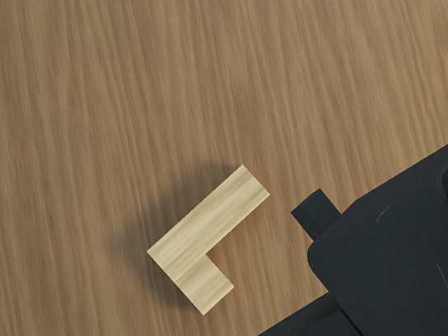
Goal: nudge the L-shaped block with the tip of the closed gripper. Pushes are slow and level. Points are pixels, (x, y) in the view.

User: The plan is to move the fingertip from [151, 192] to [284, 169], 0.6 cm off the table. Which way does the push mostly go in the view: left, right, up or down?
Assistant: right

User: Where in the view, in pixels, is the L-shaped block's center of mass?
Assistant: [207, 238]

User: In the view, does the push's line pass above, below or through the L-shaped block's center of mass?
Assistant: Above it

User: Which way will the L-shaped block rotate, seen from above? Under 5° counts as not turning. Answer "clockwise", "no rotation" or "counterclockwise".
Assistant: clockwise
